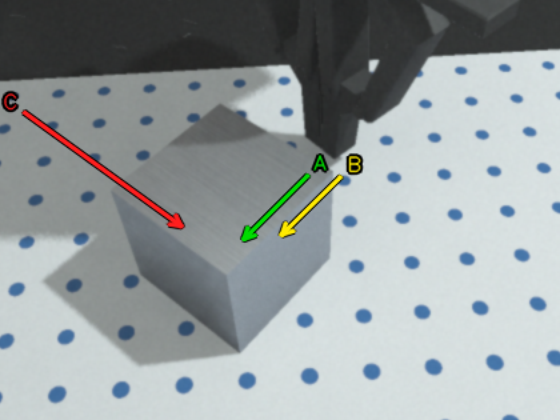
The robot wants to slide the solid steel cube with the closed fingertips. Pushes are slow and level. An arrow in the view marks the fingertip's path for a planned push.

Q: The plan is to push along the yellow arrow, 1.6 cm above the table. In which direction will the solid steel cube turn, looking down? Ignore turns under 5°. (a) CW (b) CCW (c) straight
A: a
